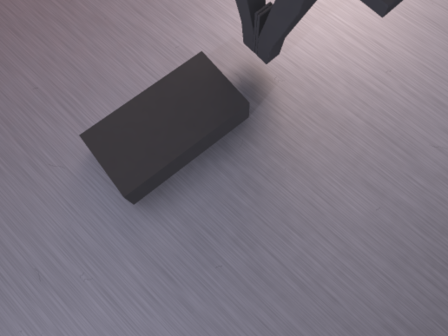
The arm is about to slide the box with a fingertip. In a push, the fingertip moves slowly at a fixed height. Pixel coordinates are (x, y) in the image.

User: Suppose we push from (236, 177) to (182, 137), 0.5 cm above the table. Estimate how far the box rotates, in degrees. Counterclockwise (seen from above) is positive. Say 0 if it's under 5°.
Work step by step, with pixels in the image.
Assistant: In the image, it goes mostly left.
The center of mass is at (168, 125).
The push's line passes through the center of mass.
Pushing left, through the center of mass, slides it with almost no turn.
Answer: 0
